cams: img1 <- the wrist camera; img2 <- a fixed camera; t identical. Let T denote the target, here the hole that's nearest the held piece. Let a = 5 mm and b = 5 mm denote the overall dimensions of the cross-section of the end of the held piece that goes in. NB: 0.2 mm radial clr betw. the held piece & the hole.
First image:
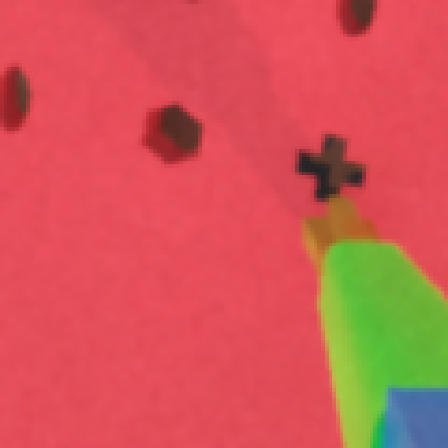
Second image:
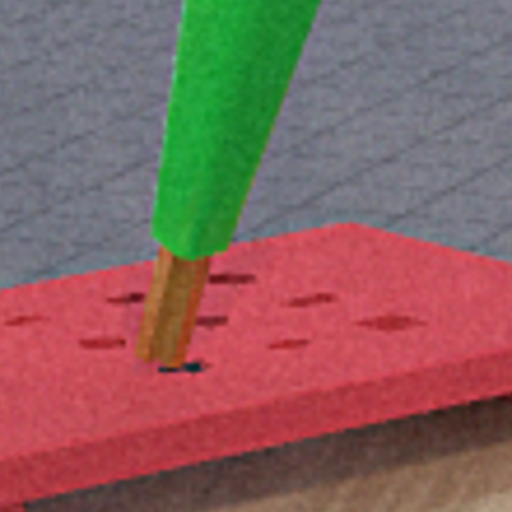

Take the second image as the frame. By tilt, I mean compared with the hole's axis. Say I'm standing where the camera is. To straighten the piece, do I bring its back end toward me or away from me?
Away

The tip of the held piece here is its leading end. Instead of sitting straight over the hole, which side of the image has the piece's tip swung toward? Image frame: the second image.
Left

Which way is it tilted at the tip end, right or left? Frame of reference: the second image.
left

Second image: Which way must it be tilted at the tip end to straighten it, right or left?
right

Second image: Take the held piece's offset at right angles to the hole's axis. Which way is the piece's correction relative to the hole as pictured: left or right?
Right

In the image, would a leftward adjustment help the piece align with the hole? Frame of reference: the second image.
No

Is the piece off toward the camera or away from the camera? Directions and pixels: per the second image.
toward the camera
